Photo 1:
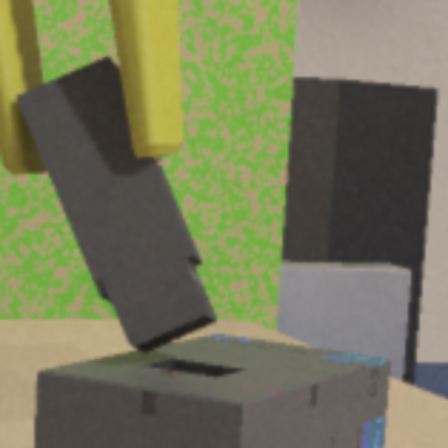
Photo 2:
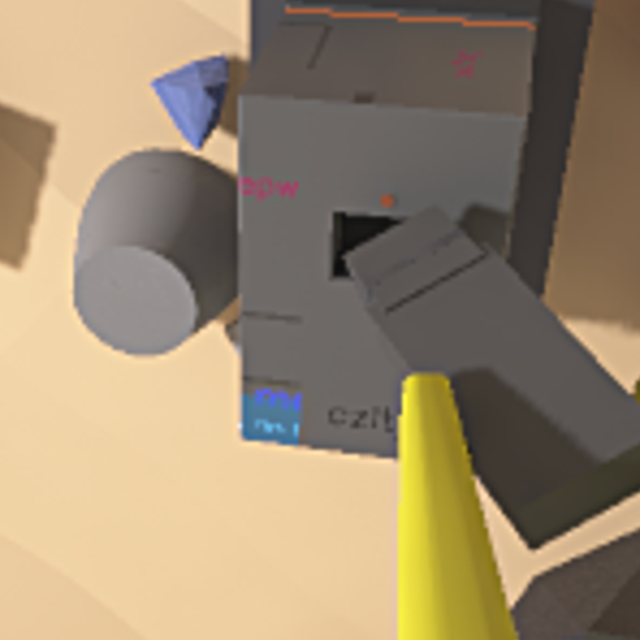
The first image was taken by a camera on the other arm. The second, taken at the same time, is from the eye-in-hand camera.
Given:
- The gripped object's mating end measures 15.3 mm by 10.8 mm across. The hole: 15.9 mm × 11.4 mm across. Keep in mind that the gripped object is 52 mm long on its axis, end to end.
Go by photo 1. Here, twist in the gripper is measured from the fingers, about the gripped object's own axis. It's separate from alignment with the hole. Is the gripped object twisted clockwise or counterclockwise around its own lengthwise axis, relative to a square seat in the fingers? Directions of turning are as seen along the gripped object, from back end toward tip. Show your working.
Across its tip, its midline runs from (139, 350) to (211, 318)
Square in the fingers, that would run from (145, 351) to (206, 317)
So it's rolled about 22° counterclockwise
=> Counterclockwise
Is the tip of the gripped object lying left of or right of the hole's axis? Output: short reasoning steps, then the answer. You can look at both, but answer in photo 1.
Tip at (175, 334), hole at (194, 367)
Gap along the axis ≈ 6.2 mm
Pushed straight in, it lands at (173, 367)
Its miss has a component of 21.0 px left
Scale that way ≈ 5.49 px/mm
Offset = 21.0 / 5.49 = 3.8 mm
=> Left
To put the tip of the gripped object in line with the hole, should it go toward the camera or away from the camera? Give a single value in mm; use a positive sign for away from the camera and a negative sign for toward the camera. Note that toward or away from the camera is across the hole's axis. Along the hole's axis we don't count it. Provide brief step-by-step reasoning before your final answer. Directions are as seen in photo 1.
Photo 1: tip at (175, 334), hole at (194, 367)
Photo 2: tip at (398, 255), hole at (383, 250)
Let g be the gap along the axis, d the offset away from photo 1's camera, and s the offset to the right in photo 1
s ≈ -3.8 mm
In photo 1 it looks 5.9 mm out along the axis: 0.98 g + 0.18 d = 5.9
In photo 2 it looks 2.3 mm across the axis (right is positive): 0.62 d - 0.78 s = 2.3
Solving: g = 6.2 mm, d = -1.1 mm
=> 1.1
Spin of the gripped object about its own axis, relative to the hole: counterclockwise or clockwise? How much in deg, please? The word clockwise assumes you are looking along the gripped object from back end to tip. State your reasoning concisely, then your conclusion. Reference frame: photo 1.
Across its tip, its midline runs from (139, 350) to (211, 318)
Matched to the hole, that would run from (145, 351) to (206, 317)
So it's rolled about 22° counterclockwise
=> 22° counterclockwise
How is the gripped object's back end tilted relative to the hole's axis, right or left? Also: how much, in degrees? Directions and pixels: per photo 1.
25° left
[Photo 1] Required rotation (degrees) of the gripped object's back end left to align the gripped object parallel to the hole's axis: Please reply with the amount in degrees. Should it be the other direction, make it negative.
-25
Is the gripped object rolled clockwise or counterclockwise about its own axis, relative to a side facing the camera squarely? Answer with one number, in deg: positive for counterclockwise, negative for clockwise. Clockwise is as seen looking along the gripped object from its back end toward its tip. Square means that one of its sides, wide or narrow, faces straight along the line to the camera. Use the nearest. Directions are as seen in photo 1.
-8
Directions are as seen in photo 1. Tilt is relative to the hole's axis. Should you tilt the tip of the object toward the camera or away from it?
away
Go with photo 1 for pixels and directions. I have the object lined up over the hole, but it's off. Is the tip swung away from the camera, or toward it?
Toward the camera.
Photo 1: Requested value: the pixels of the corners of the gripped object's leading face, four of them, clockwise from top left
(132, 347), (206, 314), (216, 322), (145, 353)
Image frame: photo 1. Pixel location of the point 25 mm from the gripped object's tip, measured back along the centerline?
(123, 212)
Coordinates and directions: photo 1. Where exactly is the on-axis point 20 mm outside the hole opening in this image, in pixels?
(200, 260)
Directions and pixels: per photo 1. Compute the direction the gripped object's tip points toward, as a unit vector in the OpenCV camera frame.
[0.40, 0.91, -0.12]
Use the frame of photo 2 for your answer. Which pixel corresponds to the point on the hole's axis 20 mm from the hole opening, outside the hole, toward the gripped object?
(365, 320)
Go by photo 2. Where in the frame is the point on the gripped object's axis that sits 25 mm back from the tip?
(481, 355)
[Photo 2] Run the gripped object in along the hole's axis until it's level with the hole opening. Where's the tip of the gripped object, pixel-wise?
(402, 235)
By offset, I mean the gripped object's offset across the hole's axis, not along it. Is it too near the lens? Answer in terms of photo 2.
Yes
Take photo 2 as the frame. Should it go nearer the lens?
No
